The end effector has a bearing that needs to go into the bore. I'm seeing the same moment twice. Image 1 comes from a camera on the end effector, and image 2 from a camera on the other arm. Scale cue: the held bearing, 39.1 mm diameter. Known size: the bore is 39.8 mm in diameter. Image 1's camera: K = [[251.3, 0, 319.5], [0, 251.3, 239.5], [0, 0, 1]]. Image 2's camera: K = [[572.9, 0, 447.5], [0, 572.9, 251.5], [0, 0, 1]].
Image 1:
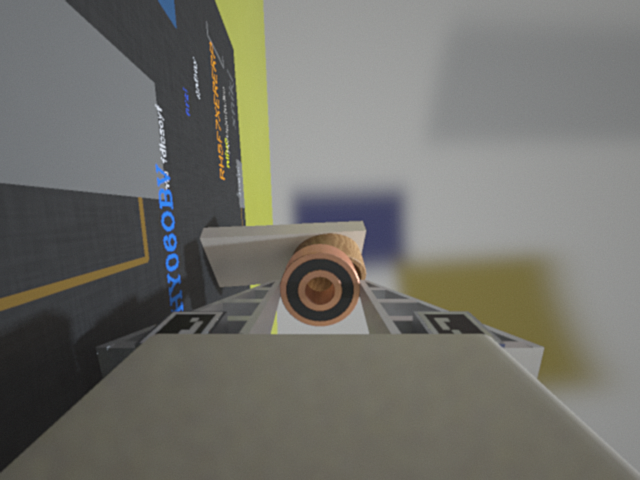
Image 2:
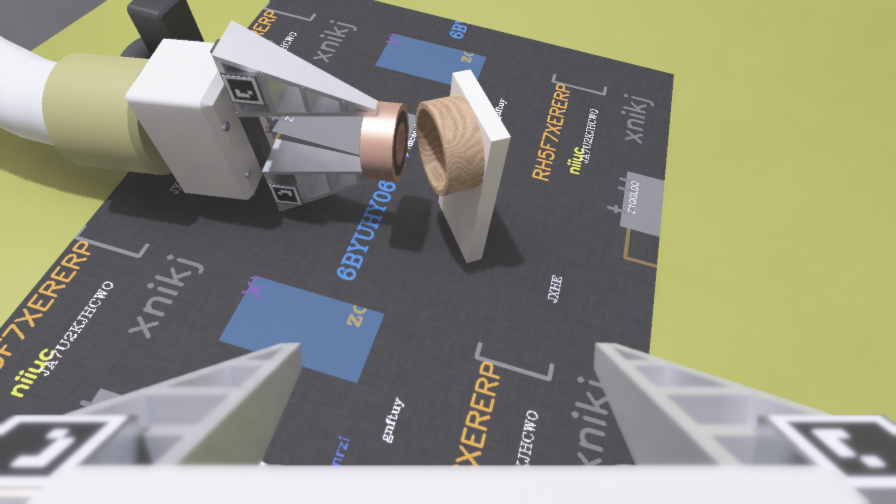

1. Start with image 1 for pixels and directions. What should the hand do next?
Tilt the bearing's tail end 31 deg away from the camera, pivoting on its leading end. Shift the bearing 5.6 mm right and 16.1 mm away from the camera. Then slide it straight in.

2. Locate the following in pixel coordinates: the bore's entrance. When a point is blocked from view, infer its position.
(329, 280)

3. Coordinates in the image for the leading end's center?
(319, 278)

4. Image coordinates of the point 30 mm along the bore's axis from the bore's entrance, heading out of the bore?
(337, 325)

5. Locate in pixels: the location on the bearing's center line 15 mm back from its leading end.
(319, 290)

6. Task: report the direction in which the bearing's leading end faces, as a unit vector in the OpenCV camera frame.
[0.00, -0.23, 0.97]

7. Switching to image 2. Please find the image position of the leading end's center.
(400, 143)

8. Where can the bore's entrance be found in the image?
(430, 150)

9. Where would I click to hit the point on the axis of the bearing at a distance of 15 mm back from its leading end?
(371, 140)

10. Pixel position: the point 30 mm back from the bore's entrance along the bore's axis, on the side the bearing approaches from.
(371, 163)

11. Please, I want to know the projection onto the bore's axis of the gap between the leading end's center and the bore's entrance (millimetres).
10.1 mm

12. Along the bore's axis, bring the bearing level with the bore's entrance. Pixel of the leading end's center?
(419, 139)

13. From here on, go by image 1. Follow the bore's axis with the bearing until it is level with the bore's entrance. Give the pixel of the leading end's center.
(318, 264)
